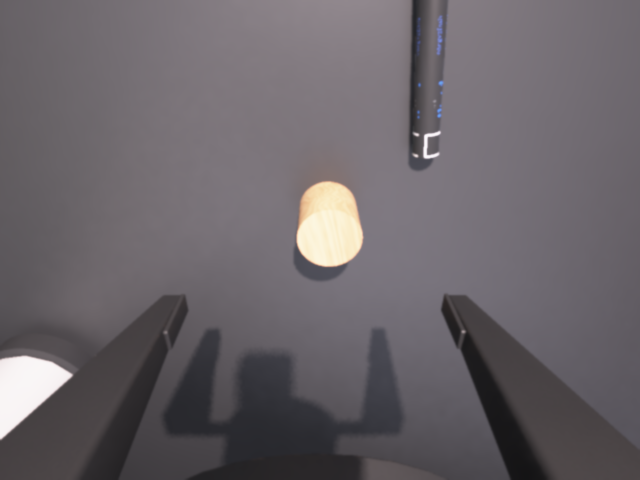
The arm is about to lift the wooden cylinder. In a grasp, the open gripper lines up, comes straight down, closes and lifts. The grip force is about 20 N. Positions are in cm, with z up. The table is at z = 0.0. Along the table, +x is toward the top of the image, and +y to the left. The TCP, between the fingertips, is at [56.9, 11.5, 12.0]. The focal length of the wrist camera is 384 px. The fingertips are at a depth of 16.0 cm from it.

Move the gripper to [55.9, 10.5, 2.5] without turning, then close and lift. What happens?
It's held firmly, and lifts cleanly.

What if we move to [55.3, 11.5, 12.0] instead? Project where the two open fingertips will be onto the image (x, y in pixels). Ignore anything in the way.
[193, 331] and [436, 331]

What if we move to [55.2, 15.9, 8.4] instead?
[127, 284] and [332, 284]
